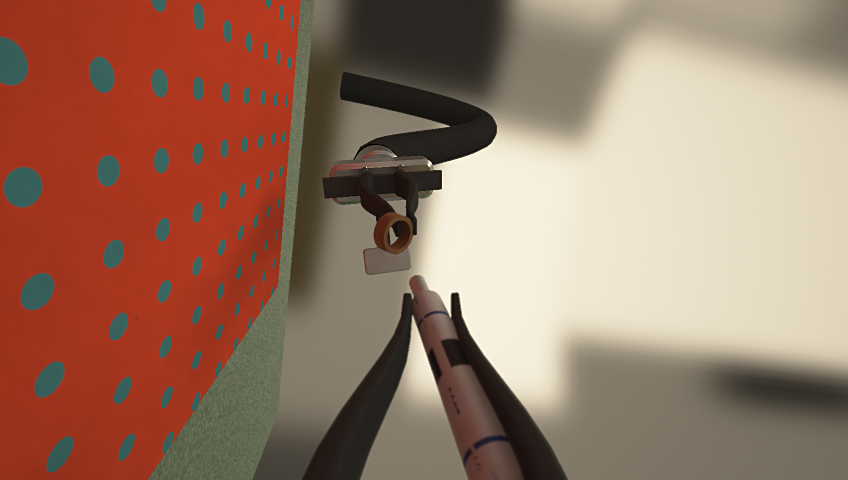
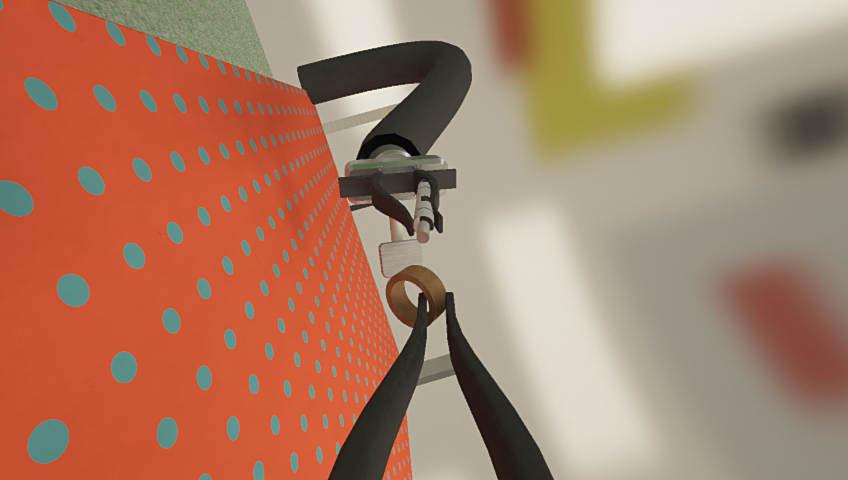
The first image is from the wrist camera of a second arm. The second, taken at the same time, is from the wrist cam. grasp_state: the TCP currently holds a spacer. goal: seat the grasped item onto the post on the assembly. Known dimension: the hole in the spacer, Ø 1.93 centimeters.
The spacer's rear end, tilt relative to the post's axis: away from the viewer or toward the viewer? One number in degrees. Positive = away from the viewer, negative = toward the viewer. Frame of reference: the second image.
2
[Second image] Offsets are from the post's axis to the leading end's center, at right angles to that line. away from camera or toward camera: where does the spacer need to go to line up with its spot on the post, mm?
away from camera, 1.0 mm
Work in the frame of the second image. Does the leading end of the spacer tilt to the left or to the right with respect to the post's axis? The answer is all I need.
right
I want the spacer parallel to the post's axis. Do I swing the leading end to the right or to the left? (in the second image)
left
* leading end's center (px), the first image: (399, 235)
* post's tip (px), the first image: (417, 282)
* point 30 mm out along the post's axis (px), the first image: (406, 256)
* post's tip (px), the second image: (422, 237)
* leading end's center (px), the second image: (422, 291)
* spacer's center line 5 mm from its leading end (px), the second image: (416, 296)
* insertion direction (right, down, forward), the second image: [0.02, -0.39, 0.92]
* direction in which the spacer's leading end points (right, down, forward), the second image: [0.55, -0.33, 0.77]
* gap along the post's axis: 63.5 mm
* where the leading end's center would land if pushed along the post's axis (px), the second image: (424, 236)
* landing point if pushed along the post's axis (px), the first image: (419, 283)
